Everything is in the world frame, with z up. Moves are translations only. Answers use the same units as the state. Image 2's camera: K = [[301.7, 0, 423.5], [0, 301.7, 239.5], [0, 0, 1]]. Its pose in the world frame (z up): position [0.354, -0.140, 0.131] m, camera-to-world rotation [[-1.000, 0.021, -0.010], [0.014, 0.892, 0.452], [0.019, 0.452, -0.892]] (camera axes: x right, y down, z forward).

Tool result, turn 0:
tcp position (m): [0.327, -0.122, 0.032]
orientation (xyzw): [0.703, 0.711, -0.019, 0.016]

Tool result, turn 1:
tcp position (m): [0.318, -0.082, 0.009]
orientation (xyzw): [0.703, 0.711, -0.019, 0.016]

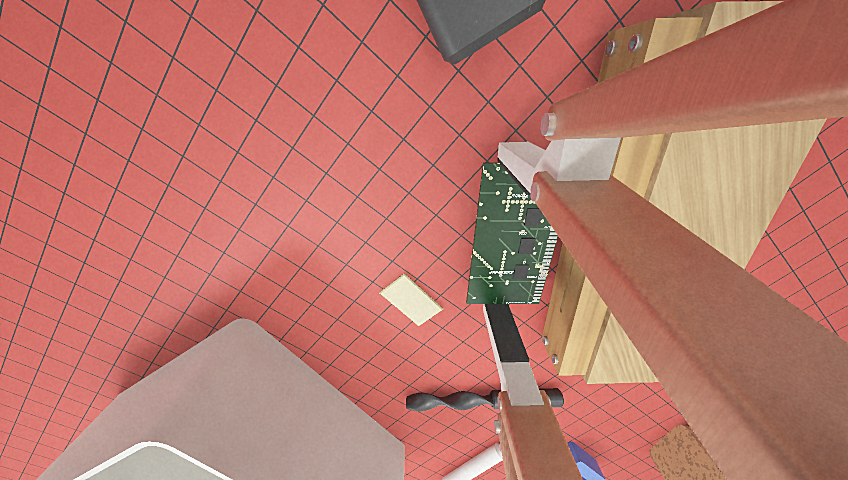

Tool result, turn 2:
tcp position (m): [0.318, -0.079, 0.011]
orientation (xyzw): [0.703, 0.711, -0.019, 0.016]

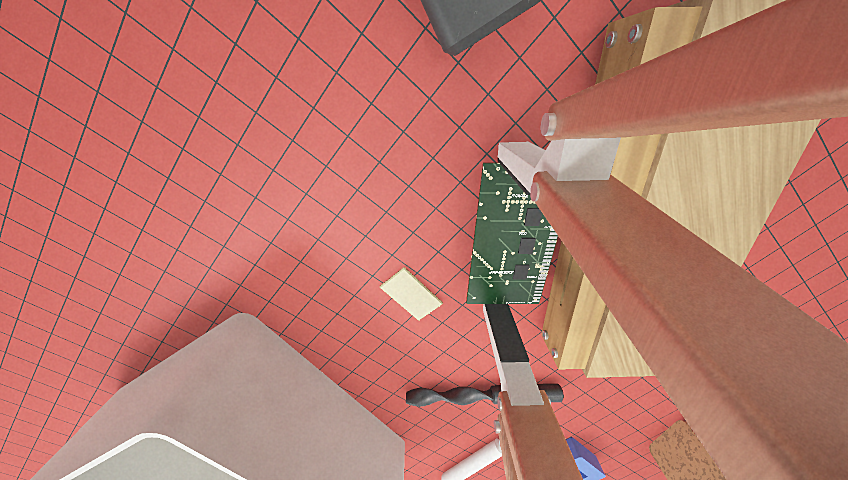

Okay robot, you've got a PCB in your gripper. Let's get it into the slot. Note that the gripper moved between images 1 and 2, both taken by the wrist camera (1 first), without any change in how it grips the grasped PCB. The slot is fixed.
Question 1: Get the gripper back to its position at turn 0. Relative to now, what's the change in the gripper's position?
[0.009, -0.043, 0.021]
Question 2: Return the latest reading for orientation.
[0.703, 0.711, -0.019, 0.016]
